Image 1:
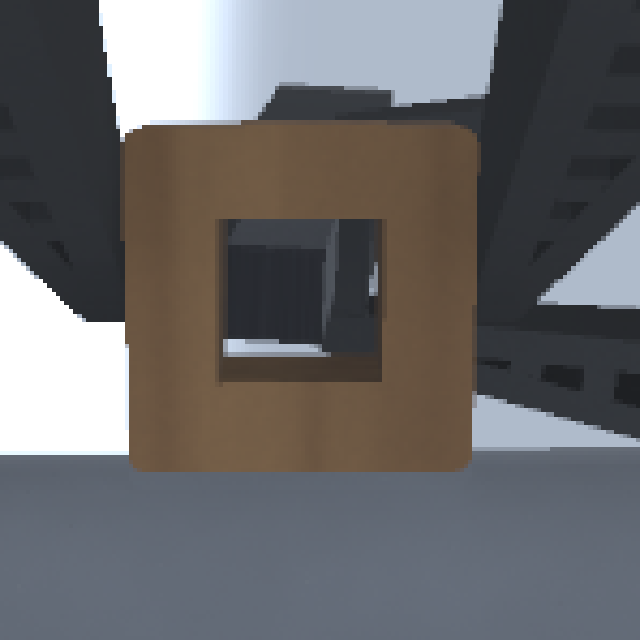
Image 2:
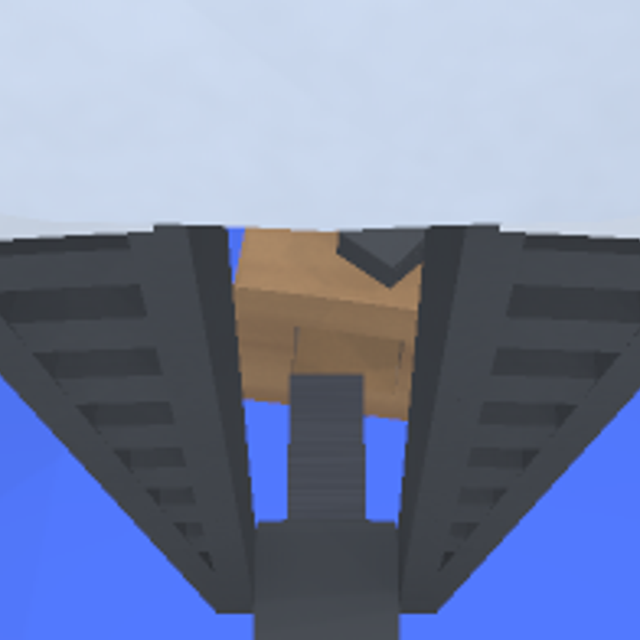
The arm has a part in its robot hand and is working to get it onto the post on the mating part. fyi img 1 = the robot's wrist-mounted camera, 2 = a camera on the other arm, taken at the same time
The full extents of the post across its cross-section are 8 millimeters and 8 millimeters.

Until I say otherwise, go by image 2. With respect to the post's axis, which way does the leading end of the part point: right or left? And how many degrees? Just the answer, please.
Left, 7.4°
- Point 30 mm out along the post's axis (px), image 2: (326, 194)
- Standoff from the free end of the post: 0.003 m
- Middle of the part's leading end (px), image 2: (346, 360)
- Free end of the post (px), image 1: (273, 296)

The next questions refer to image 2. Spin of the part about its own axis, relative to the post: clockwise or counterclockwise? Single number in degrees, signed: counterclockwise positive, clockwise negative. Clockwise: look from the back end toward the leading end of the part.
3.0
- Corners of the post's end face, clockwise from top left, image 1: (231, 251), (318, 256), (314, 340), (228, 335)

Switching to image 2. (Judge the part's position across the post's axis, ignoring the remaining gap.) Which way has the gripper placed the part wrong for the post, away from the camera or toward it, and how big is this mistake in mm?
Toward the camera, 2 mm.
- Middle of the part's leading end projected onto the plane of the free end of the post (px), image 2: (346, 379)
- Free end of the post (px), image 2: (326, 391)
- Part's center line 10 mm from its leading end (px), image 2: (356, 287)
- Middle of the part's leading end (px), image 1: (300, 279)

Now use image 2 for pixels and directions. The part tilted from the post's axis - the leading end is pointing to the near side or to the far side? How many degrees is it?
Far side, 4.3°
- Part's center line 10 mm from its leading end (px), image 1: (300, 296)
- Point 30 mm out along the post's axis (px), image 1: (226, 418)
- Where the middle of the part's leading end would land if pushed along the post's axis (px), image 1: (302, 271)
